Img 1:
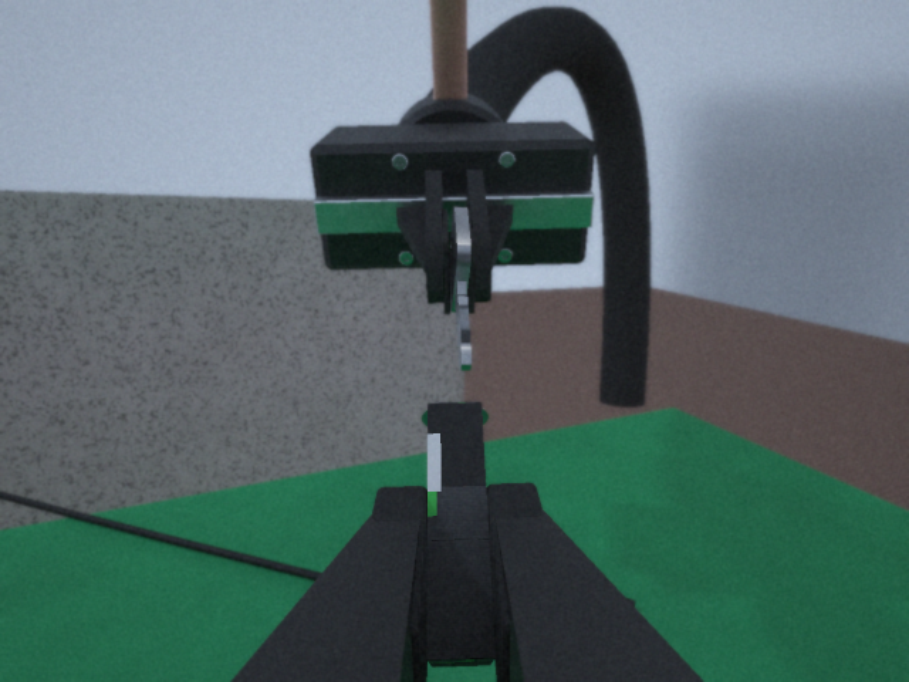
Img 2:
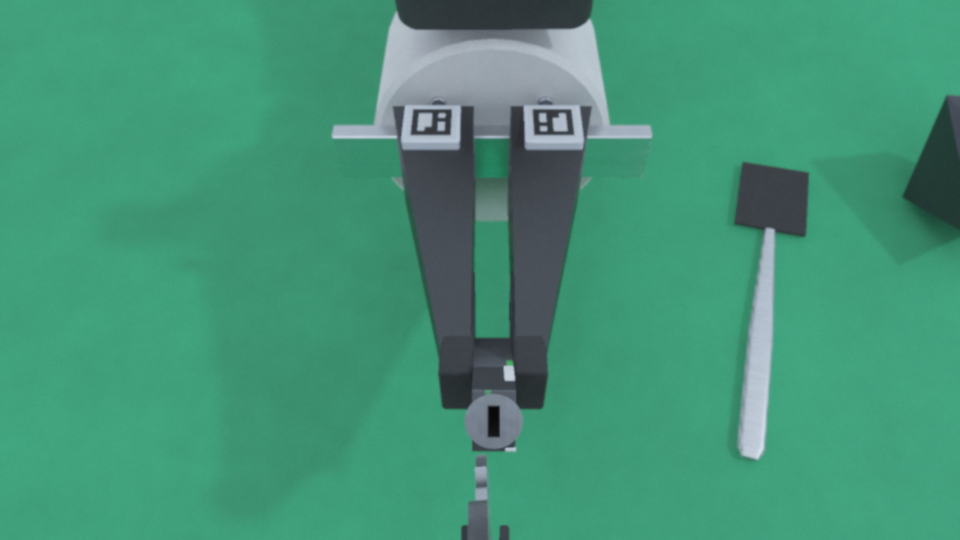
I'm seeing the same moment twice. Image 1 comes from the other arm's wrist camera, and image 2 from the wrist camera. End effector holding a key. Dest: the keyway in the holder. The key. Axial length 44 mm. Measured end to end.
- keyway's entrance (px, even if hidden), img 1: (455, 418)
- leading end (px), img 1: (466, 367)
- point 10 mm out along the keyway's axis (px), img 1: (453, 373)
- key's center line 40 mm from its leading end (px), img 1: (457, 244)
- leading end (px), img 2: (481, 459)
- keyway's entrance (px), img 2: (493, 421)
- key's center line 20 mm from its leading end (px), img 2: (483, 525)
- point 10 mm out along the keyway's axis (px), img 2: (494, 440)
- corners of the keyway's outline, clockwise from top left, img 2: (487, 405), (500, 405), (500, 437), (487, 437)
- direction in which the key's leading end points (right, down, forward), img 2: [-0.02, -0.32, 0.95]
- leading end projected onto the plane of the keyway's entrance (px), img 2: (482, 432)
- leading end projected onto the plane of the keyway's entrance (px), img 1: (468, 424)
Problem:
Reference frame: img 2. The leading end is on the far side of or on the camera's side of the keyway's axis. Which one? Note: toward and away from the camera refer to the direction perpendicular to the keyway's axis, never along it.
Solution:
far side
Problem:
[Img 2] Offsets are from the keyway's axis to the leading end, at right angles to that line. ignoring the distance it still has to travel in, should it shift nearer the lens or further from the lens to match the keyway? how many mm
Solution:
nearer the lens, 2.7 mm
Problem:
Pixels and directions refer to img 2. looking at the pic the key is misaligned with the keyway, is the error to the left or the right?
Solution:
to the left
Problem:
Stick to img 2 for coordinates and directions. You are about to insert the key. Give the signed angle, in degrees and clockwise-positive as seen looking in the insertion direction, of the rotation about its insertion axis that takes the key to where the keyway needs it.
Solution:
+5.6°
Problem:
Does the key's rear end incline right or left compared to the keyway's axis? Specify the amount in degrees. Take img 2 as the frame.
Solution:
right, 1.1°
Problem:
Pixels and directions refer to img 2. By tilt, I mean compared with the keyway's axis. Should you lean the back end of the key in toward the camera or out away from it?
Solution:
toward
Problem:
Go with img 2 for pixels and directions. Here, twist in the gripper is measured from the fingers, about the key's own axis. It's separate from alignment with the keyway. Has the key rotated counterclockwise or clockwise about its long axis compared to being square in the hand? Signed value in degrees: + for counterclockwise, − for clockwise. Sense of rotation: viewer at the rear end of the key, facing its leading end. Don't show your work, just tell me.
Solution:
5.5
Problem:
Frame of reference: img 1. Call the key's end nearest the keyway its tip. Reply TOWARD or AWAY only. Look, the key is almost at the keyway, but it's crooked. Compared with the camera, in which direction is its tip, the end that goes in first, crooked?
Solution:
TOWARD
